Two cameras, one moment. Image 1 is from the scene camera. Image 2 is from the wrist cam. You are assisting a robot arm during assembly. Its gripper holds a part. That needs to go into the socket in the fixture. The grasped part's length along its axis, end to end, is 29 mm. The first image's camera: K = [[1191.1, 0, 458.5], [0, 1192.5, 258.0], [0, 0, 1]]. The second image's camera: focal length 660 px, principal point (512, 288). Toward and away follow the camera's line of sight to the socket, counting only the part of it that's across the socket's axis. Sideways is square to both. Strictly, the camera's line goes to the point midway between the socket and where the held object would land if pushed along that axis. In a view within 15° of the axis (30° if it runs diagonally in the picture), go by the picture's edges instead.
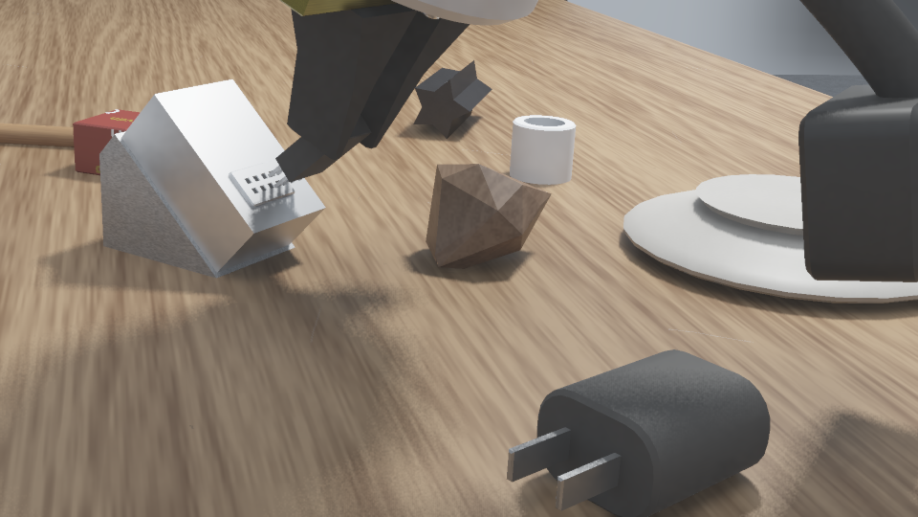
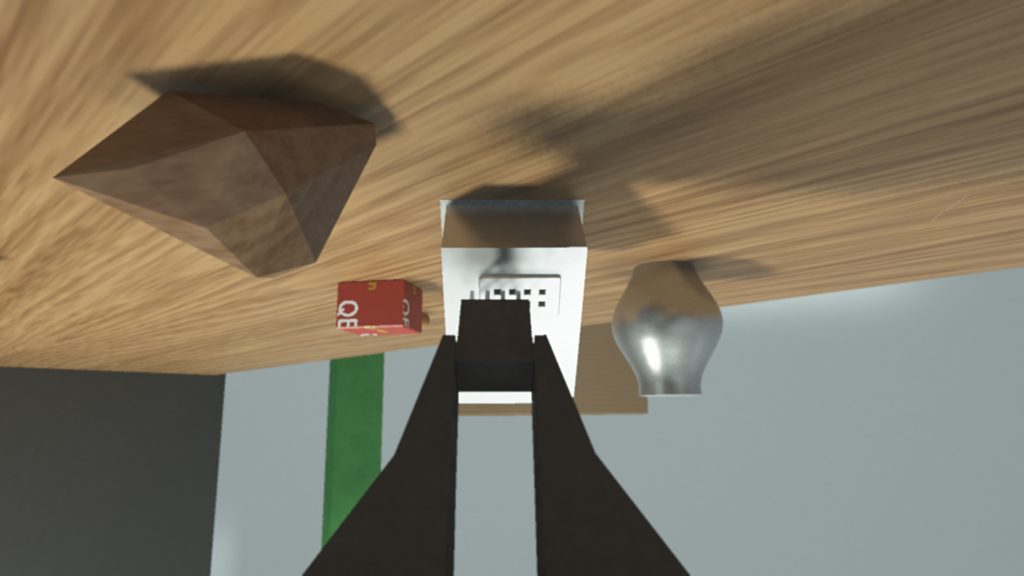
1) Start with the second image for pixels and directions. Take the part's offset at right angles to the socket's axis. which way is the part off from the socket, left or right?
left

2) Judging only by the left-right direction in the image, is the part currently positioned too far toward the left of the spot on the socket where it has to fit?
Yes

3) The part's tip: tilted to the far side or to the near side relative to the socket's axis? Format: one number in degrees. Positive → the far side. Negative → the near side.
6

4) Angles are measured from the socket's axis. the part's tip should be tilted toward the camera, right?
yes

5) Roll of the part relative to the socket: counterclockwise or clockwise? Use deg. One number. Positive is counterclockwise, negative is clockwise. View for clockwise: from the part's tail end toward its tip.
0

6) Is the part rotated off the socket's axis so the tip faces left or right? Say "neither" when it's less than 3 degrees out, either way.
neither

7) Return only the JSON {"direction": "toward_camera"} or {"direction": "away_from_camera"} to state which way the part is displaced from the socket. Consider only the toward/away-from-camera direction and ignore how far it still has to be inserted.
{"direction": "toward_camera"}

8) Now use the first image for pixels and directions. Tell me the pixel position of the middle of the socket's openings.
(263, 182)

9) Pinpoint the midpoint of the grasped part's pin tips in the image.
(284, 177)

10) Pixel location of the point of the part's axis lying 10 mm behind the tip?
(305, 160)

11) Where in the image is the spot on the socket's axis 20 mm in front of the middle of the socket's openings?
(302, 139)

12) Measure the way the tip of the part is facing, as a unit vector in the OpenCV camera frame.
[-0.69, 0.46, 0.56]

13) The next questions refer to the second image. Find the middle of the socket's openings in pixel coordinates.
(519, 298)

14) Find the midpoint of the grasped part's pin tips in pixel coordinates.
(495, 298)

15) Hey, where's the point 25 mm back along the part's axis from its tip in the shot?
(495, 362)

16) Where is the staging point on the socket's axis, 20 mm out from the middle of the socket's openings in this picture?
(522, 354)

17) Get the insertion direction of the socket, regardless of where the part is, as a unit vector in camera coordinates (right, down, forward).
[-0.02, -0.58, 0.81]

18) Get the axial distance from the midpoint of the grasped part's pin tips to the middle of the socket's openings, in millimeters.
2.4 mm

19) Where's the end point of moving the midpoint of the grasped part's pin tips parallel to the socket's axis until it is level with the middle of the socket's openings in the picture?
(495, 292)

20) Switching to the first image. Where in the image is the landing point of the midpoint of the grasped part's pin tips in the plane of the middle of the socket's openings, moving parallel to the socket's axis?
(279, 182)

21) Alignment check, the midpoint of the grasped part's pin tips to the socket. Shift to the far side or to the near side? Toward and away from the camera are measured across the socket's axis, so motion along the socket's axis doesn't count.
Near side

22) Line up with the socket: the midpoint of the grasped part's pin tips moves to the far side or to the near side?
Near side
